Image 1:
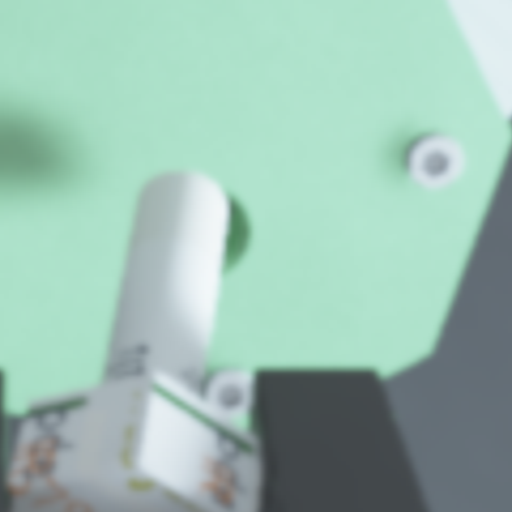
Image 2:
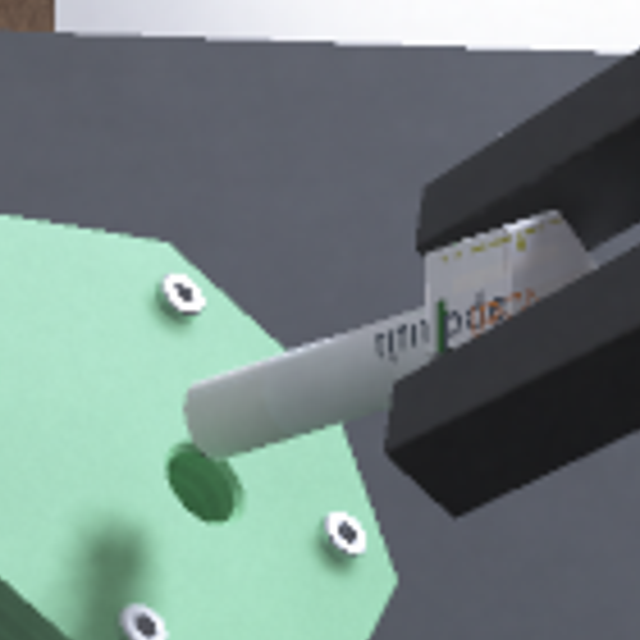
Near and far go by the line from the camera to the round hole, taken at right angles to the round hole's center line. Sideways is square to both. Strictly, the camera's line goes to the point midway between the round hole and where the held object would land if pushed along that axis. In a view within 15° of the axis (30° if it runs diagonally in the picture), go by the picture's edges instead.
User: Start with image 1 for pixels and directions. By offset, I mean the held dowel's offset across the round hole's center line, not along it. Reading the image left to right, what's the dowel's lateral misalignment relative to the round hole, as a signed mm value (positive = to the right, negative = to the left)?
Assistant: -1.1 mm
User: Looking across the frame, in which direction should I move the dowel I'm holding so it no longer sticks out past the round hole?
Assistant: To the right.
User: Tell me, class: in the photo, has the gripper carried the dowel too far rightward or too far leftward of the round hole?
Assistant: It has carried it too far leftward.
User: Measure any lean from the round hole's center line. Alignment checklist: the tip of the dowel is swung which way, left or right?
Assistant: right
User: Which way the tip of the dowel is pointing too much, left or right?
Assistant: It points too much to the right.
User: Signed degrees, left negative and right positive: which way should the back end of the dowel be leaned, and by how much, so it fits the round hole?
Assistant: +13°
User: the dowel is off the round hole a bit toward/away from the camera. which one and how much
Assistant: toward, 6.4 mm
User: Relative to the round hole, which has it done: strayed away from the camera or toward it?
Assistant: toward
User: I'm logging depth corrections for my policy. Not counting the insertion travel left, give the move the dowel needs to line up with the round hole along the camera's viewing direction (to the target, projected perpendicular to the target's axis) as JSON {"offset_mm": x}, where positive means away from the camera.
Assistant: {"offset_mm": 6.4}
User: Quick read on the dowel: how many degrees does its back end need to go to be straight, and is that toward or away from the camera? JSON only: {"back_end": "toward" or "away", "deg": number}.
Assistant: {"back_end": "toward", "deg": 14}
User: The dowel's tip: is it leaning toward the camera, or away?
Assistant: toward
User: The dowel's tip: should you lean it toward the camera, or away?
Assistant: away
